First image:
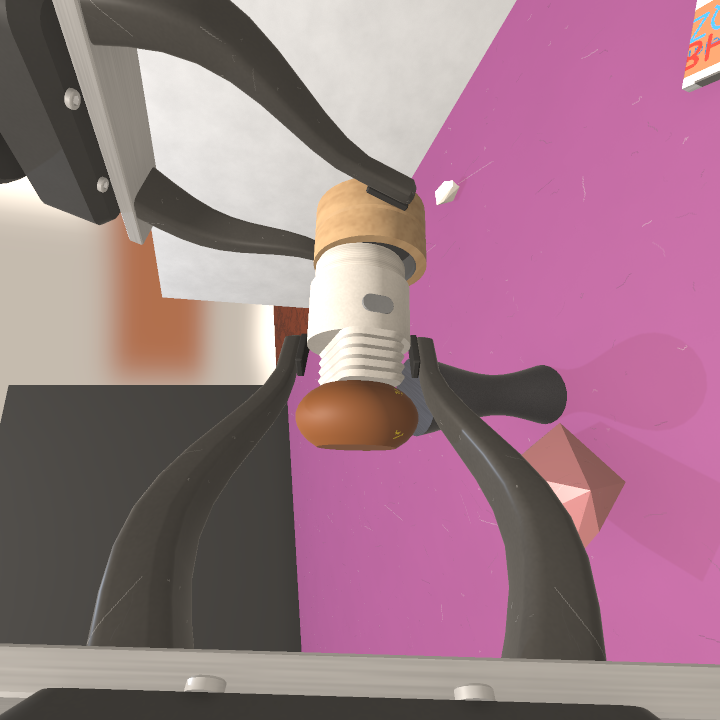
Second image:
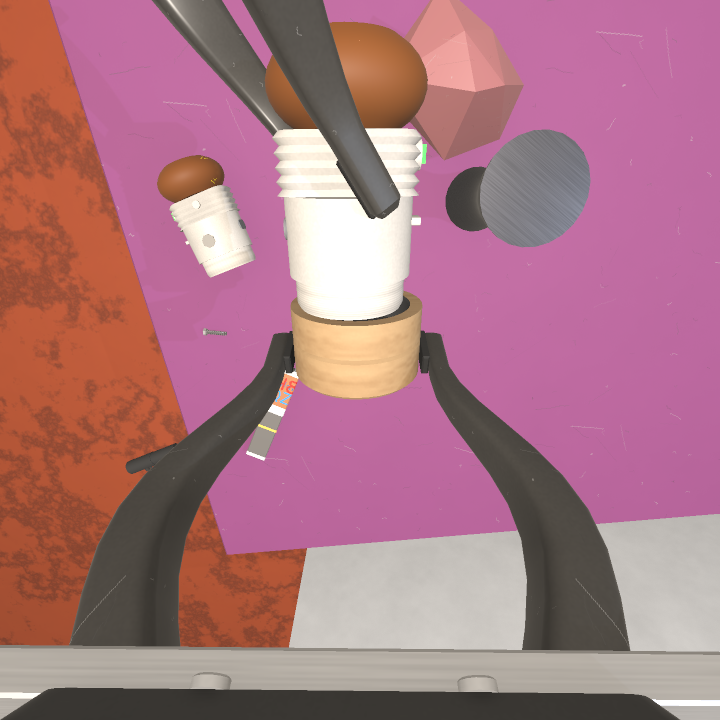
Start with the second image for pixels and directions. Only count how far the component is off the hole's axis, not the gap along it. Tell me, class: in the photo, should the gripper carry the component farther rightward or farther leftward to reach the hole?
It should carry it farther rightward.
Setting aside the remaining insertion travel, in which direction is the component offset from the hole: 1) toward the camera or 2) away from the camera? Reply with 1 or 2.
1
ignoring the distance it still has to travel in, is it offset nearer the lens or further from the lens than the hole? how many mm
nearer the lens, 4.3 mm
